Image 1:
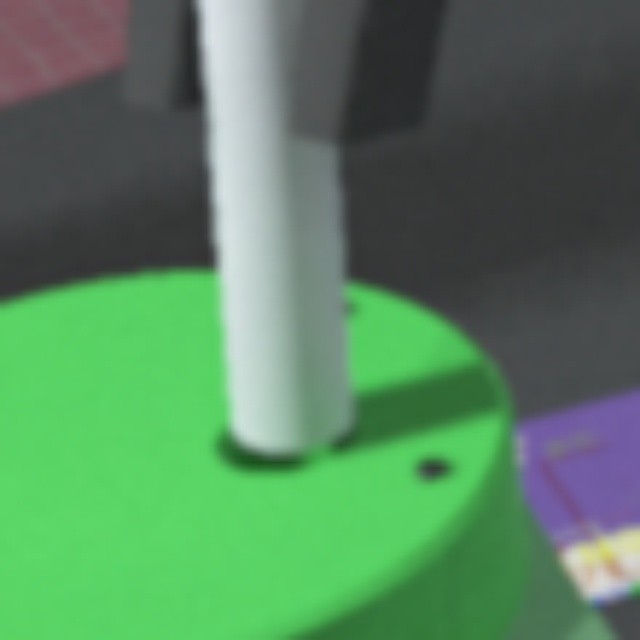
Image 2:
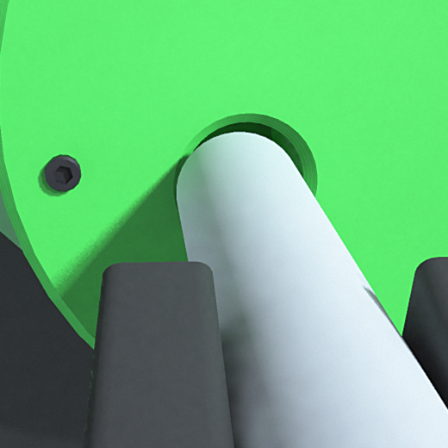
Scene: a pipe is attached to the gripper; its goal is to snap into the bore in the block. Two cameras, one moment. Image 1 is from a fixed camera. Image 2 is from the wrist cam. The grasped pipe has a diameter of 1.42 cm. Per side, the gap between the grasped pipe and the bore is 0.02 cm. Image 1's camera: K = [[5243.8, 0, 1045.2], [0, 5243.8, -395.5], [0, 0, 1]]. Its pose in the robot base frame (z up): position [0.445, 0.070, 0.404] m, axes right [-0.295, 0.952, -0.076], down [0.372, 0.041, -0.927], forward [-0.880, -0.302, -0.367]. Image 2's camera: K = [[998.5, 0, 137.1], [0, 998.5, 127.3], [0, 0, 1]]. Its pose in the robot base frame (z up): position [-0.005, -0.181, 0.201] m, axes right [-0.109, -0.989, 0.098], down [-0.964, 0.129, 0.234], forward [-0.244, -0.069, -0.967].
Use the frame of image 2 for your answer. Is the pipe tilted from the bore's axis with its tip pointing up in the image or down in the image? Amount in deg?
Up, 0.3°
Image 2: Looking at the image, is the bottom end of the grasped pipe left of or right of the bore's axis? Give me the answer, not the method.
Left
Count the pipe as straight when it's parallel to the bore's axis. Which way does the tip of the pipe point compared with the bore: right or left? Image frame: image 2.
Right
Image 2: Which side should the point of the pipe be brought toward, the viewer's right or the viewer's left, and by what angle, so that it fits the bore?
The viewer's left, 4.4°
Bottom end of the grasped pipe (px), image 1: (293, 419)
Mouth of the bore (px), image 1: (285, 437)
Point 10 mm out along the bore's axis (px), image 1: (274, 364)
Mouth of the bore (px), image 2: (245, 184)
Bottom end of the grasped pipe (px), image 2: (237, 192)
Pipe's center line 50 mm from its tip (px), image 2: (327, 421)
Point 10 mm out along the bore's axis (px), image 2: (264, 211)
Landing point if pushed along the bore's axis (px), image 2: (233, 185)
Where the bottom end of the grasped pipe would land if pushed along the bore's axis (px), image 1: (296, 439)
